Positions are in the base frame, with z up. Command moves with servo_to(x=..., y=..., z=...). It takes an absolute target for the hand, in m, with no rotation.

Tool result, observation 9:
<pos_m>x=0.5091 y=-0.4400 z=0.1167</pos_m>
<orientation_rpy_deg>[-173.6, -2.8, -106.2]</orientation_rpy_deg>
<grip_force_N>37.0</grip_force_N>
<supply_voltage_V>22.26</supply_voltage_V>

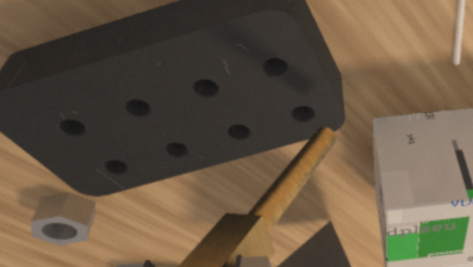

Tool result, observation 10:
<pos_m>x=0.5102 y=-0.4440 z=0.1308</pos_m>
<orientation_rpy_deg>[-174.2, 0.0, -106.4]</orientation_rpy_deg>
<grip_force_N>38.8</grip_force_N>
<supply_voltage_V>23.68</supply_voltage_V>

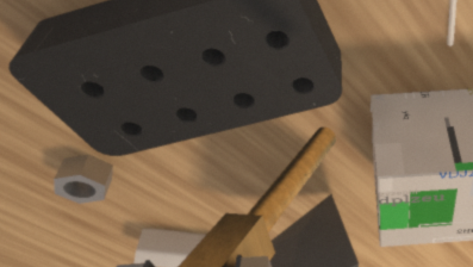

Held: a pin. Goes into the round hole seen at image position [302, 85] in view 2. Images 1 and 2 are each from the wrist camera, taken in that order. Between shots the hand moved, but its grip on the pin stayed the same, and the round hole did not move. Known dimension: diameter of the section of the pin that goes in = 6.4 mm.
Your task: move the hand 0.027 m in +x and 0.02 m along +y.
servo_to(x=0.5372, y=-0.4240, z=0.1308)

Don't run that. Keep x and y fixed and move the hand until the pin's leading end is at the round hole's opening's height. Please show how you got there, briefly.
Now at x=0.5102 y=-0.4440 z=0.1308
Move by x=0.0000 y=0.0000 z=-0.0244
x: 0.5102 + 0.0000 = 0.5102
y: -0.4440 + 0.0000 = -0.4440
z: 0.1308 - 0.0244 = 0.1064
=> servo_to(x=0.5102, y=-0.4440, z=0.1064)
